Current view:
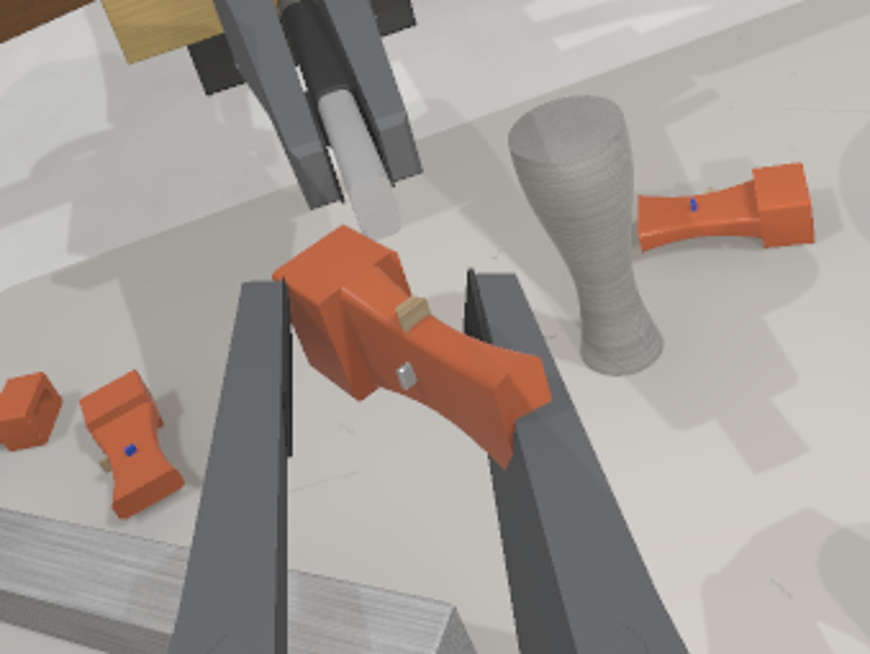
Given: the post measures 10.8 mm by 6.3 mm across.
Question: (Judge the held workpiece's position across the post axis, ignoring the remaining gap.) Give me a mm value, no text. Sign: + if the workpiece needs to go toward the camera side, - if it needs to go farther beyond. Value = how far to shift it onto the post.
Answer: 2

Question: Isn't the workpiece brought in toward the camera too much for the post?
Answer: No

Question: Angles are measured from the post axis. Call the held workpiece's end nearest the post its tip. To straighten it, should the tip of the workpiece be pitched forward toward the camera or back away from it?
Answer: The tip should be pitched forward toward the camera.

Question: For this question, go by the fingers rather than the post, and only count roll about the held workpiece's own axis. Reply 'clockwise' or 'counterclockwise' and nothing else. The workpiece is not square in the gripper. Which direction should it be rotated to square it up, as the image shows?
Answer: clockwise

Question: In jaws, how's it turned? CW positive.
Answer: -20°

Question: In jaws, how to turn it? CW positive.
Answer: +20°

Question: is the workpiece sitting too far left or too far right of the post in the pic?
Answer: too far left

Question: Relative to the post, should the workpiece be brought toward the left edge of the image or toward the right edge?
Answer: It should be brought toward the right edge.

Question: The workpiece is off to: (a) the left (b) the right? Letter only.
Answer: a

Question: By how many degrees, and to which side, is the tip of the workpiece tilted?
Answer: 26° to the left

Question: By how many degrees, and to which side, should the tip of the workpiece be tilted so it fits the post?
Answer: 26° to the right
